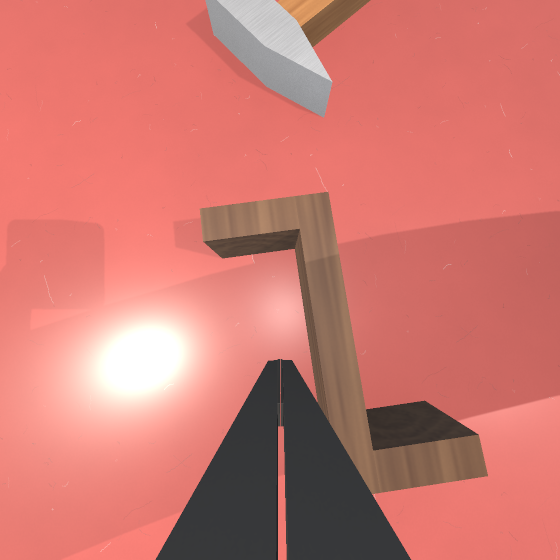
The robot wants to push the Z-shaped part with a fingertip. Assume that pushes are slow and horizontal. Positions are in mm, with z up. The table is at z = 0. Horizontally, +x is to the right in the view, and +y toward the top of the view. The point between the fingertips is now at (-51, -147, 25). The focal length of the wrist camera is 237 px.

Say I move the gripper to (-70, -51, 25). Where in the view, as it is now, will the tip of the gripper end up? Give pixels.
(238, 155)

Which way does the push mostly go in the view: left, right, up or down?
up

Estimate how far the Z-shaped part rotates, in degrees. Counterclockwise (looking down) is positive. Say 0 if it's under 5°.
-11

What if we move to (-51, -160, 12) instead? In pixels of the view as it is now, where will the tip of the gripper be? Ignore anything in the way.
(280, 391)

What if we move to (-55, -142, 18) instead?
(271, 355)
